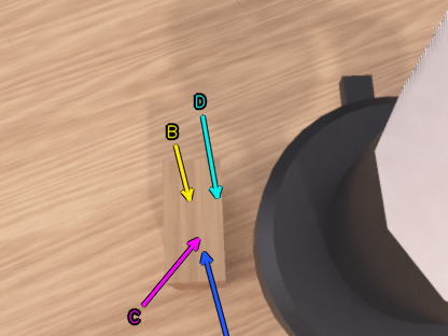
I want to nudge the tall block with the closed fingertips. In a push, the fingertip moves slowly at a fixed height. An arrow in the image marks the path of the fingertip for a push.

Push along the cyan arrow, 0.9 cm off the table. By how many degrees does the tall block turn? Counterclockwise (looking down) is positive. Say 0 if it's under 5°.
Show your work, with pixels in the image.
The push goes from (202, 116) to (217, 196).
In the image, it goes mostly down.
The center of mass is at (197, 230). Projected to the push's height, it's at (199, 237).
The push's line passes right of the center of mass.
Pushing down, right of the center of mass, turns it clockwise.
Answer: -10
